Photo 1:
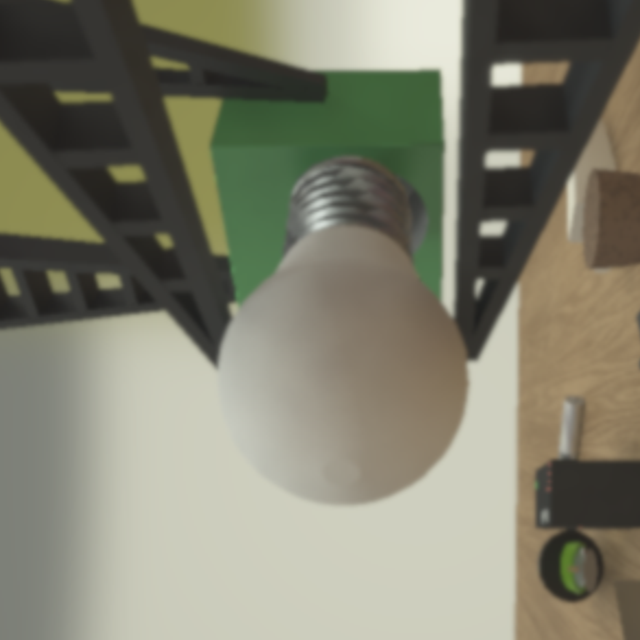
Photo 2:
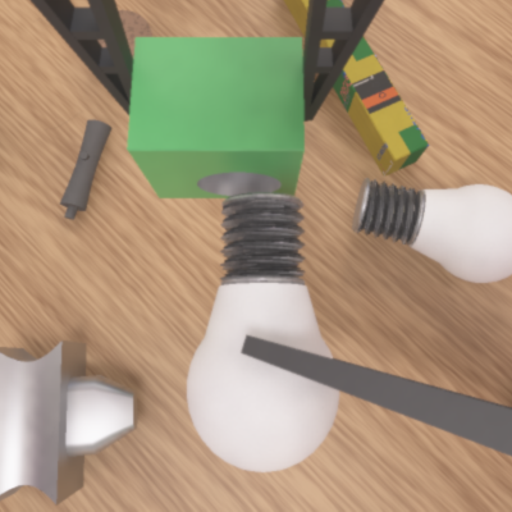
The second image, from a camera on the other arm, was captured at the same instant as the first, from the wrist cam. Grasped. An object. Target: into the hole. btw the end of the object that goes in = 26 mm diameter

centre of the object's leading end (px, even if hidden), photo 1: [350, 208]
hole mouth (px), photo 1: [367, 221]
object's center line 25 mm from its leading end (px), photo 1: [347, 280]
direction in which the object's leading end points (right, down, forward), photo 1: [-0.03, -0.73, 0.69]
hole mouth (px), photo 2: [239, 185]
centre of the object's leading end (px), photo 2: [262, 201]
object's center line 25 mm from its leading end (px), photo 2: [262, 283]
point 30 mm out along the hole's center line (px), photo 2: [238, 280]
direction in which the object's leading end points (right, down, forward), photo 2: [0.00, -0.96, 0.28]
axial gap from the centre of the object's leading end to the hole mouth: 6.3 mm
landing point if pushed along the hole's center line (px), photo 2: [262, 182]
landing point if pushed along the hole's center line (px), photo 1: [351, 192]
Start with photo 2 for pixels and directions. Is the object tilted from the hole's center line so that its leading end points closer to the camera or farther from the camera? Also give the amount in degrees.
1° closer
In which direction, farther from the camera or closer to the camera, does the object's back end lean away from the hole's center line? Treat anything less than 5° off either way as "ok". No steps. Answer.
ok
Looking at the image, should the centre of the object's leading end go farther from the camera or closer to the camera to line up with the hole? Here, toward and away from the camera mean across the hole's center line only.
farther
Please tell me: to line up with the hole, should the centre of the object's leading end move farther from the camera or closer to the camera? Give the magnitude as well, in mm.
3.3 mm farther
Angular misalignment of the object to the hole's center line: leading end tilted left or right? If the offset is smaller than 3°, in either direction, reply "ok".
ok
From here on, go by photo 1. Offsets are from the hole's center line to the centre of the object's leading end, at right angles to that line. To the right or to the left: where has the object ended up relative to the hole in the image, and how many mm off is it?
To the left, 3.9 mm
